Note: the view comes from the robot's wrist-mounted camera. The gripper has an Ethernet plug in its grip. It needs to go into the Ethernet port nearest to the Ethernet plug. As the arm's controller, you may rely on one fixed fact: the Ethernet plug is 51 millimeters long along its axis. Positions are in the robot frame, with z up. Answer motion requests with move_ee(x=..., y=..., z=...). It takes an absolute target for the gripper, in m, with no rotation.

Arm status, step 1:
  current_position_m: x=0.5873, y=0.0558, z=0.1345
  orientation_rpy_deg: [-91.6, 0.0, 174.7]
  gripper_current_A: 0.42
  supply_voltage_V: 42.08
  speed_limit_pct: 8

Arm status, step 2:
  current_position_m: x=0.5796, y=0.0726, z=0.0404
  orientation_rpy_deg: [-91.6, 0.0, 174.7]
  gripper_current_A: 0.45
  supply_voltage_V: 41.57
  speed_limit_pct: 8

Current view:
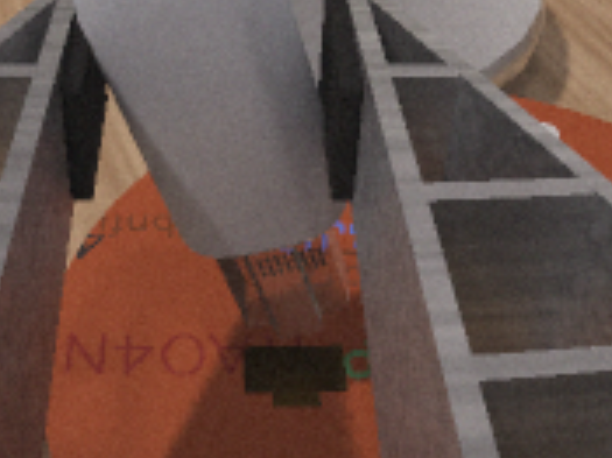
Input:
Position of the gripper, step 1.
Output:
x=0.5873, y=0.0558, z=0.1345

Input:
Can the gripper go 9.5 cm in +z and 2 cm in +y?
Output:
move_ee(x=0.5796, y=0.0926, z=0.1354)

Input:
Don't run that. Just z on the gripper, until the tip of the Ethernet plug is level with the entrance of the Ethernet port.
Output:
move_ee(x=0.5796, y=0.0726, z=0.0288)
